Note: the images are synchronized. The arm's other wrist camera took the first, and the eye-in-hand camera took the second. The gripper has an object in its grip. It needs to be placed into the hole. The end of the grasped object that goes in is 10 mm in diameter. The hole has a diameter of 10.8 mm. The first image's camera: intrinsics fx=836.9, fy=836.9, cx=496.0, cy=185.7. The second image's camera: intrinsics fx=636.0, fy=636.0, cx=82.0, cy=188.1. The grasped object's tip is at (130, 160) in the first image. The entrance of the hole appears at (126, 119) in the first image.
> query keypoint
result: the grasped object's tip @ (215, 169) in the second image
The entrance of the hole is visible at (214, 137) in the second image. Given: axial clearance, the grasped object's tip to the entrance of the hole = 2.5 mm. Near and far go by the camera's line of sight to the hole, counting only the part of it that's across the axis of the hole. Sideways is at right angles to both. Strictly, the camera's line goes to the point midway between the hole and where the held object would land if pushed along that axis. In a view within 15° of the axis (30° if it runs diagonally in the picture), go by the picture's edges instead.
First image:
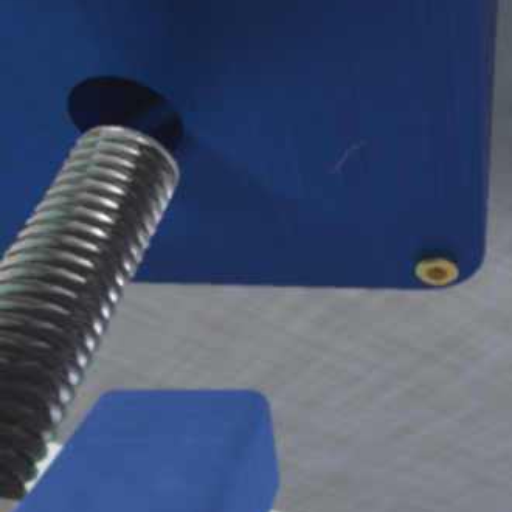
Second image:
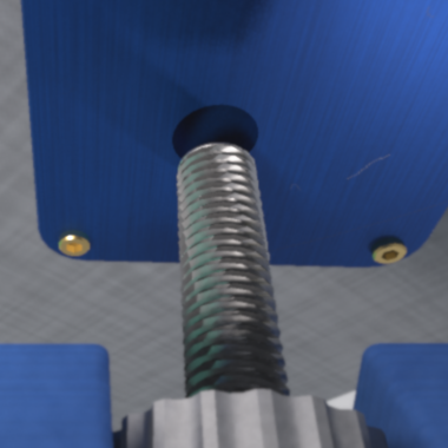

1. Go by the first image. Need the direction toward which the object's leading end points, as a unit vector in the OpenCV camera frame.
[0.08, -0.72, 0.69]

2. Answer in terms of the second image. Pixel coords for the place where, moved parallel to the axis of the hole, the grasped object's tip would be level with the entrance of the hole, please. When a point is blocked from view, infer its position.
(213, 155)

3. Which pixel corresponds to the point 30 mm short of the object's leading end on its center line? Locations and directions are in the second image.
(235, 387)

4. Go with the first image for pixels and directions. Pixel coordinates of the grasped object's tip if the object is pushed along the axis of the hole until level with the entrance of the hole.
(138, 142)

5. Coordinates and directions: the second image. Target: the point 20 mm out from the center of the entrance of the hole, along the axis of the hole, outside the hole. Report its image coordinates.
(236, 264)

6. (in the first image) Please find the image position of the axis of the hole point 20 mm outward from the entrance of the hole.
(43, 286)

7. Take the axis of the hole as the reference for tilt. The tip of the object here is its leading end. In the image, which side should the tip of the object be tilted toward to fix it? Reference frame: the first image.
Left

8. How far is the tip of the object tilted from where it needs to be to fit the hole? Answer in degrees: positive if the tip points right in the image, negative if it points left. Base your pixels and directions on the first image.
+3°

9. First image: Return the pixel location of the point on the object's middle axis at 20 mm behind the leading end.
(35, 332)

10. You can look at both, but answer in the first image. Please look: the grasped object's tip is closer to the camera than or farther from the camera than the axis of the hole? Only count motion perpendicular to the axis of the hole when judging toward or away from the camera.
Farther

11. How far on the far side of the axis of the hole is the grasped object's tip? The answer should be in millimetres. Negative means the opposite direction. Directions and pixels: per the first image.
2.4

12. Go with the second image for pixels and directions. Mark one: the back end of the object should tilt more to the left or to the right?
right

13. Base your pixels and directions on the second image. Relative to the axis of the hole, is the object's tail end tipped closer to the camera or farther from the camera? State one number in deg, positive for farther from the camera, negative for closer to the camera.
-1
